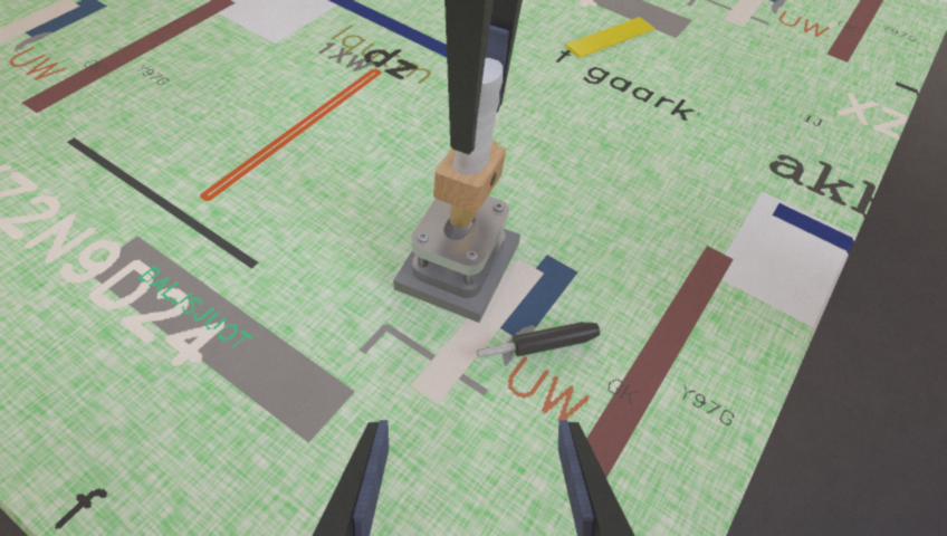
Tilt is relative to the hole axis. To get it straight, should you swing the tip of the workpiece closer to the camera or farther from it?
farther
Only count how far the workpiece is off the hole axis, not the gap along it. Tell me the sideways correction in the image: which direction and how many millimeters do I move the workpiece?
Left, 1.7 mm
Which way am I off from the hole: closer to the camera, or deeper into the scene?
Deeper into the scene.
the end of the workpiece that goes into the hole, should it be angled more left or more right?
right
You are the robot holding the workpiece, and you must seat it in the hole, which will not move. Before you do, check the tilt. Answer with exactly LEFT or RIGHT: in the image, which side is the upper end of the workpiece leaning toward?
RIGHT
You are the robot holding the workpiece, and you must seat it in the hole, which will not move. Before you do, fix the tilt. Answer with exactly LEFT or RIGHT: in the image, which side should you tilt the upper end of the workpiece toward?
LEFT
